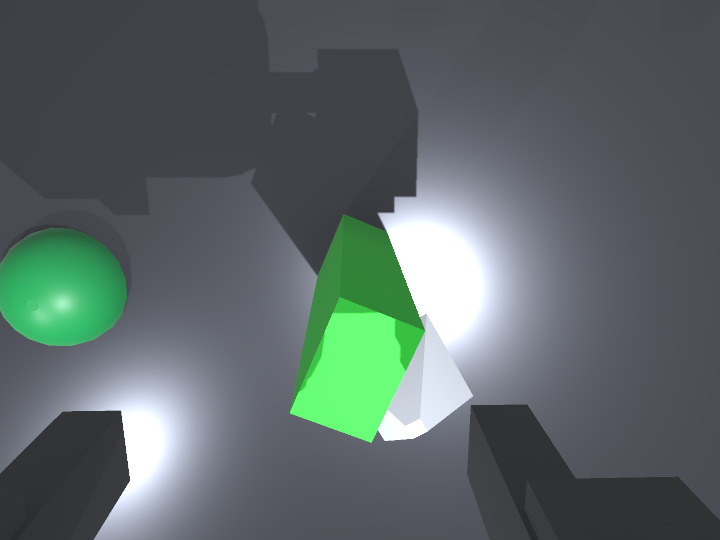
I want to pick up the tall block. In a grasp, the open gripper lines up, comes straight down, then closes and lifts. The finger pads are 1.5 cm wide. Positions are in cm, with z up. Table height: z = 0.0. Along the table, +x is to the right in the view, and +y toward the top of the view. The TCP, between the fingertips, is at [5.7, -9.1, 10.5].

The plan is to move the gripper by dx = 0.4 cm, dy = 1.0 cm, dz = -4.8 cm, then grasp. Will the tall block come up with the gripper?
Yes.
